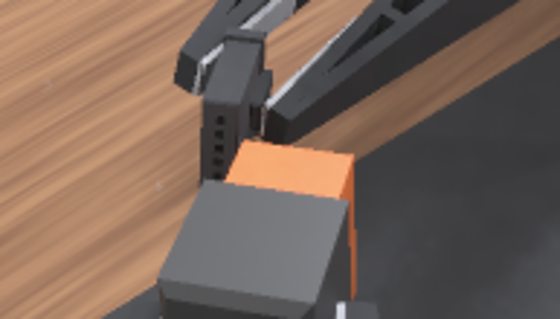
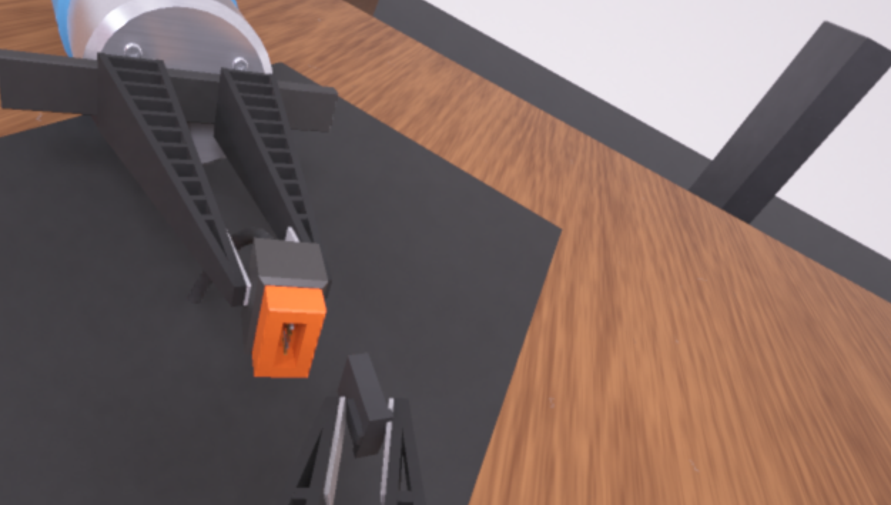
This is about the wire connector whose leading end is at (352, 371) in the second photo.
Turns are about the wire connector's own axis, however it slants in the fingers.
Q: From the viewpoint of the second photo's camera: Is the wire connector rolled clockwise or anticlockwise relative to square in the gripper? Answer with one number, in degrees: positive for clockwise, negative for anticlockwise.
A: 15.9
